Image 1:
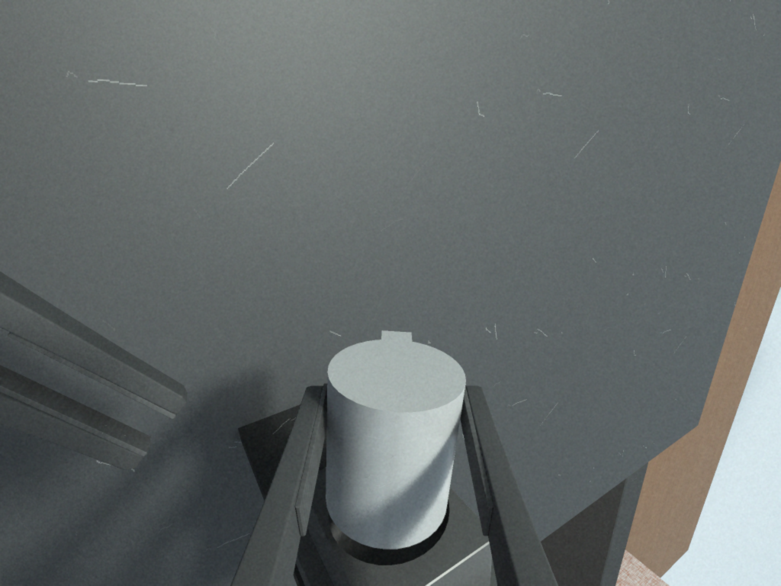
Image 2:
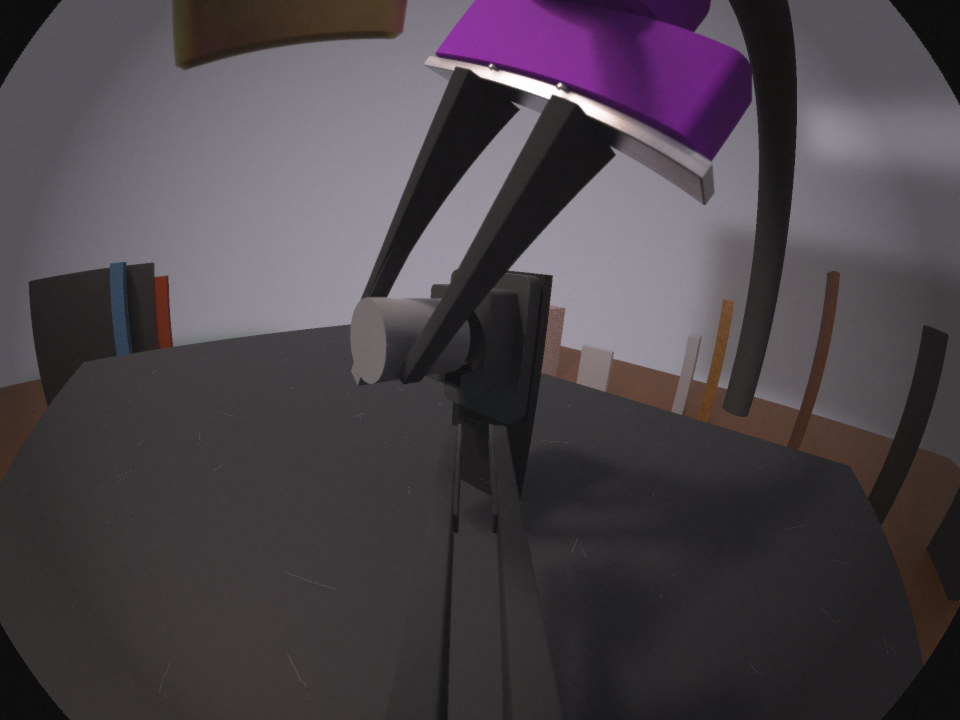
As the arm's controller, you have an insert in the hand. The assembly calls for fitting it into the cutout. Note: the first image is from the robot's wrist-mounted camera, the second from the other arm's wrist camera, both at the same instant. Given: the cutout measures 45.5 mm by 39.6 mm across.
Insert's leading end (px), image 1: (386, 493)
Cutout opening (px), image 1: (388, 505)
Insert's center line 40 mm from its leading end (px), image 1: (395, 382)
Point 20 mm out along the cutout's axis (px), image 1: (385, 459)
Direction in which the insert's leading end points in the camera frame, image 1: [-0.07, 0.93, 0.35]
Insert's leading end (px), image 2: (445, 335)
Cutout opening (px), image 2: (455, 338)
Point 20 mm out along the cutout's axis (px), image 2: (427, 342)
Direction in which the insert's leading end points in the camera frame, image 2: [0.73, -0.09, 0.68]
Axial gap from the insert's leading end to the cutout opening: 0.0095 m
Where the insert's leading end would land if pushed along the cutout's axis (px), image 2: (458, 333)
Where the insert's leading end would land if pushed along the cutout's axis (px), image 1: (388, 515)

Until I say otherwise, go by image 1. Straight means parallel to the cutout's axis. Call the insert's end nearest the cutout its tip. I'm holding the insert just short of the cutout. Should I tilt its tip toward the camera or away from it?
Away from the camera.

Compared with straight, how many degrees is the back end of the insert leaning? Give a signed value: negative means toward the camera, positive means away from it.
+2°

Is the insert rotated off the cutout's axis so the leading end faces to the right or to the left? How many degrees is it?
Left, 7°

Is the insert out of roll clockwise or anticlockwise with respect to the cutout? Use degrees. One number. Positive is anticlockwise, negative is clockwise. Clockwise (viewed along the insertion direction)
-32

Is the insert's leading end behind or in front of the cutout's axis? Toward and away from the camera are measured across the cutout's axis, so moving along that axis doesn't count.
In front

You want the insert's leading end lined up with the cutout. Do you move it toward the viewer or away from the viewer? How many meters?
Away, 0.0035 m

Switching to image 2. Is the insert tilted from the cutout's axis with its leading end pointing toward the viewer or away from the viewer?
Toward

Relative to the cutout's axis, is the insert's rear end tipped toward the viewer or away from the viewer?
Away
